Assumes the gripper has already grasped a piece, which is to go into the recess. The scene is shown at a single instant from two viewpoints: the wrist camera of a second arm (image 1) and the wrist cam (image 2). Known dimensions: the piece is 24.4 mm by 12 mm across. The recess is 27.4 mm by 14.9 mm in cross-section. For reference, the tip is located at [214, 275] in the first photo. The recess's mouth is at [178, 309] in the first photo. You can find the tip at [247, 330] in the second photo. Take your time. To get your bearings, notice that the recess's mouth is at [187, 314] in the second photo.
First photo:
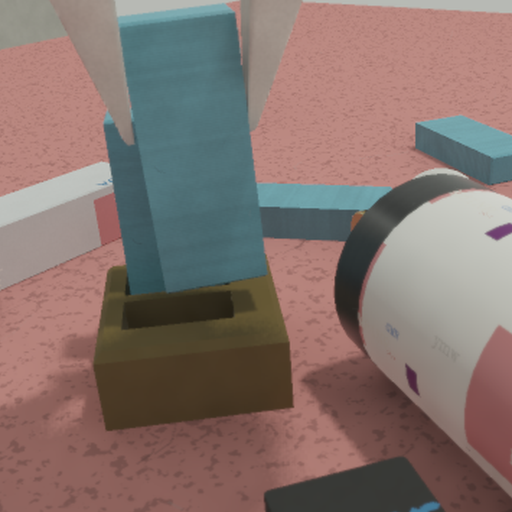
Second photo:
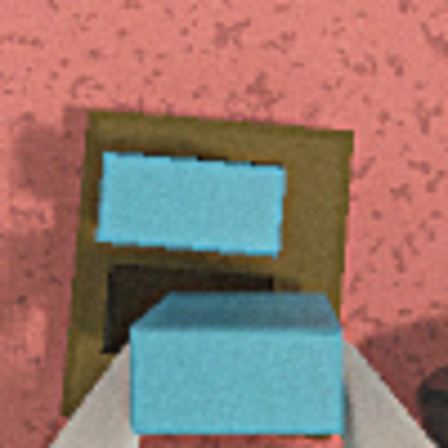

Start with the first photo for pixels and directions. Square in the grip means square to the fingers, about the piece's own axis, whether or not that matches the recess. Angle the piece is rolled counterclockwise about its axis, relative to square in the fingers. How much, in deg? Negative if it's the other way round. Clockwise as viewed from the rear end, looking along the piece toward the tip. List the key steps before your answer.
Across its tip, its midline runs from [167, 284] to [260, 267]
Square in the fingers, that would run from [167, 284] to [260, 267]
So it's rolled about 0°
Answer: 0
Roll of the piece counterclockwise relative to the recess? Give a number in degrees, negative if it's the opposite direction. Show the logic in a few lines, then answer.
Across its tip, its midline runs from [167, 284] to [260, 267]
Matched to the recess, that would run from [167, 282] to [261, 268]
So it's rolled about 5° counterclockwise
Answer: 5
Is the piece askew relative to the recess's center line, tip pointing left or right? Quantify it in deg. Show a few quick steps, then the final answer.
Tip at [214, 275]
50 mm back along its center line: [181, 67]
If it were straight, that would be at [191, 66]
The difference has a component of 9.8 px left
At about 4.66 px/mm, that's 9.8 / 4.66 = 2.1 mm
Its rear end leans asin(2.1 / 50) = 2° that way, so its tip points right
Answer: right, 2 degrees
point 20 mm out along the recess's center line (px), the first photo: [168, 235]
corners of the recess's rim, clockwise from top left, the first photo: [123, 302], [230, 290], [235, 317], [121, 330]
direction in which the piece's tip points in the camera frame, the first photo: [0.09, 0.88, 0.47]
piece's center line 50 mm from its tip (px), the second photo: [238, 369]
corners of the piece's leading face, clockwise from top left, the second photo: [175, 295], [320, 296], [320, 364], [175, 363]
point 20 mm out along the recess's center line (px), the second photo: [184, 326]
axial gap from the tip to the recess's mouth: 8.6 mm
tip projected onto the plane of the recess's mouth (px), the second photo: [246, 324]
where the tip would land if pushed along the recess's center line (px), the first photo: [218, 306]
